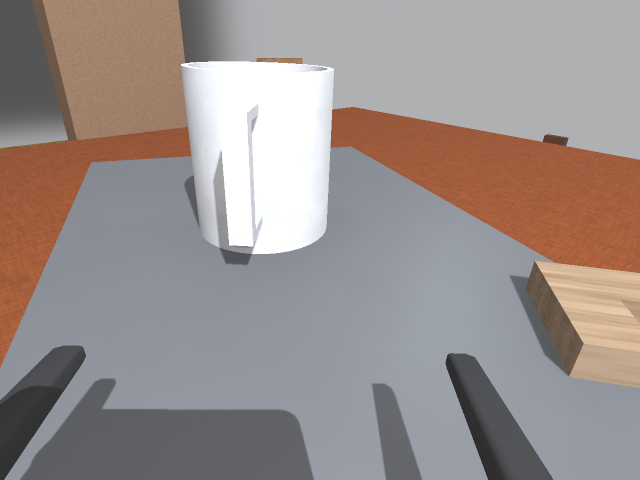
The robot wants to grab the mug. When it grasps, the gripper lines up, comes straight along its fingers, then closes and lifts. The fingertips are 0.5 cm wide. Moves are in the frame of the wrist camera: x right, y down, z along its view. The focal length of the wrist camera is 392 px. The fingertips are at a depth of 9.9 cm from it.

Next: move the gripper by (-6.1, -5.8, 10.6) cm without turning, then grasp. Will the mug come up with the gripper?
Yes
